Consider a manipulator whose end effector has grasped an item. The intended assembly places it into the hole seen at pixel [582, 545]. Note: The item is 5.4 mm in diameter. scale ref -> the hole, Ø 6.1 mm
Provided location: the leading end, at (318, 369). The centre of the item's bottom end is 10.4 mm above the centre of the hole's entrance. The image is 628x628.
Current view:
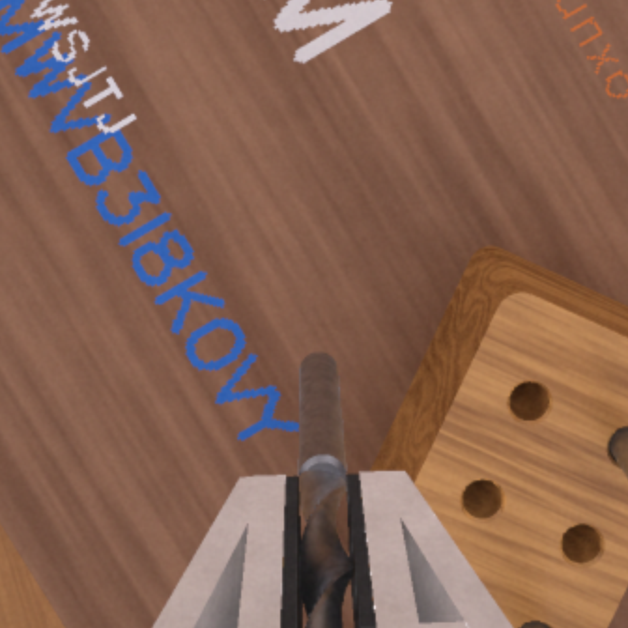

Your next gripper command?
Shift the item 29.3 mm right and 42.6 mm farther from the camera. Then push it straight in.
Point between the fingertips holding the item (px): (324, 521)
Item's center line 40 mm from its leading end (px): (325, 549)
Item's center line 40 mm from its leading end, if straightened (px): (325, 549)
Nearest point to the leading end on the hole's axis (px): (604, 591)
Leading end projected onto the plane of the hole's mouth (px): (317, 339)
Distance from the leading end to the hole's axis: 51.7 mm
